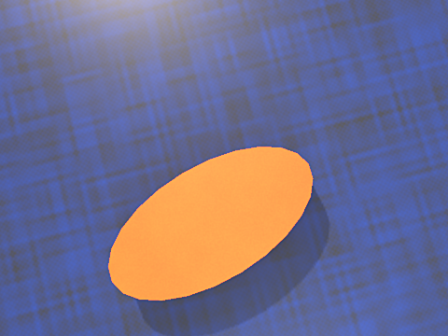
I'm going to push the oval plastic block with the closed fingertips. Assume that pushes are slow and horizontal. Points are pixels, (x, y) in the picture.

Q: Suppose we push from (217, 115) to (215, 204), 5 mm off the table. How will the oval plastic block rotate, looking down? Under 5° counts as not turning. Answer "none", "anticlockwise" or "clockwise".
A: none
